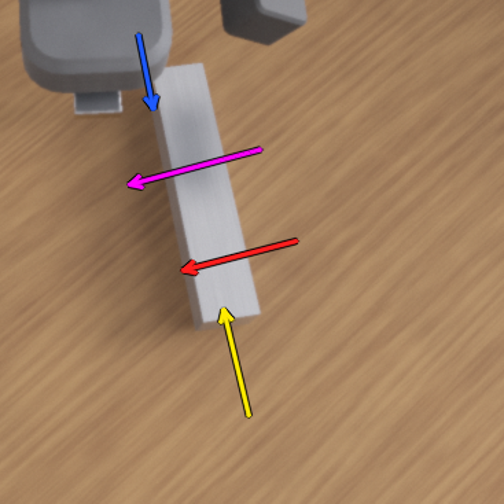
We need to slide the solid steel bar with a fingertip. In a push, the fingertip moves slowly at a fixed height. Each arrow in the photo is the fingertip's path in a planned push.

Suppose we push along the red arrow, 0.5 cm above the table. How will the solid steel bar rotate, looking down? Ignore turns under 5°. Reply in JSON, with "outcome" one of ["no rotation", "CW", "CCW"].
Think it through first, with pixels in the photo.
The push goes from (296, 241) to (183, 270).
In the photo, it goes mostly left.
The center of mass is at (199, 192). Projected to the push's height, it's at (196, 197).
The push's line passes below the center of mass.
Pushing left, below the center of mass, turns it clockwise.
Answer: {"outcome": "CW"}
